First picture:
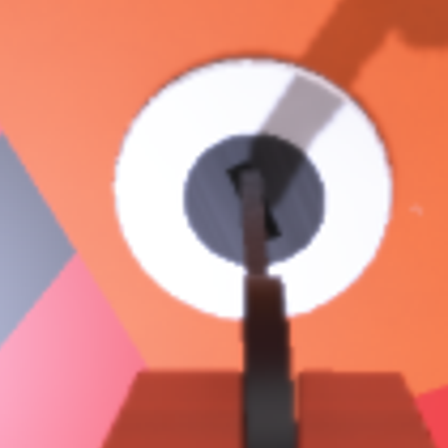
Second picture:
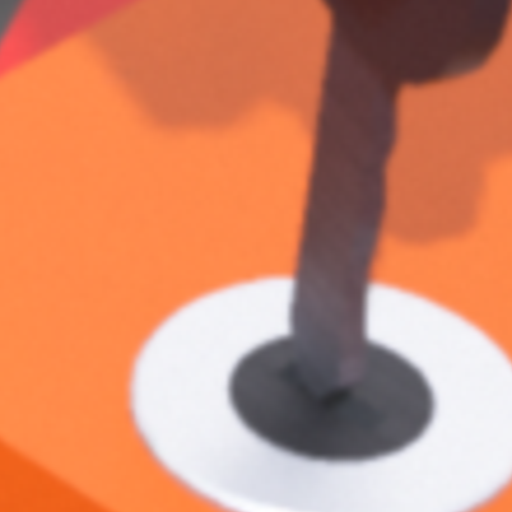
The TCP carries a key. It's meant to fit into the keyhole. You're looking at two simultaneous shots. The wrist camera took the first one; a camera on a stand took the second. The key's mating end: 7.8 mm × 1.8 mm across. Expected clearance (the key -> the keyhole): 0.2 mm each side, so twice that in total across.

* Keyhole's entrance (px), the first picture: (254, 203)
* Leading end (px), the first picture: (250, 195)
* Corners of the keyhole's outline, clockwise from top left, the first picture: (225, 169), (247, 160), (282, 235), (260, 243)
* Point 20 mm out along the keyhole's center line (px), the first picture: (256, 316)
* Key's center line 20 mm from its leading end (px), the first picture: (257, 308)
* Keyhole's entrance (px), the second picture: (331, 396)
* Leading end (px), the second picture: (320, 387)
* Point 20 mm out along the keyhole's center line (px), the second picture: (362, 152)
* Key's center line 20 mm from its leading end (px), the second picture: (358, 142)
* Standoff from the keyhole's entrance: 0.2 mm
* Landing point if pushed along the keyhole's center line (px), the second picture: (320, 389)
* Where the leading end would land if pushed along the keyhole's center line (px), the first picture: (250, 194)

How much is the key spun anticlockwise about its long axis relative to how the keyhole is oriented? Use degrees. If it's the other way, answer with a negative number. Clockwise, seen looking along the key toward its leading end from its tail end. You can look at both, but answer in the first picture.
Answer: -23

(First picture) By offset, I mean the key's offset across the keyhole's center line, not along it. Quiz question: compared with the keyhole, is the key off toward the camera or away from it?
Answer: Toward it

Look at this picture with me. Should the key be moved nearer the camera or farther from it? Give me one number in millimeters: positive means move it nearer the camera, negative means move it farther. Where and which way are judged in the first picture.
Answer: -0.9 mm

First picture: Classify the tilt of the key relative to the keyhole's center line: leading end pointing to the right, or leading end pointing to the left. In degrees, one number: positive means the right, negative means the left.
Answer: -1

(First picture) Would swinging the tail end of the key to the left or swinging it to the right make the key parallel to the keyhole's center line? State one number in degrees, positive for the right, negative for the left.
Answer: -1
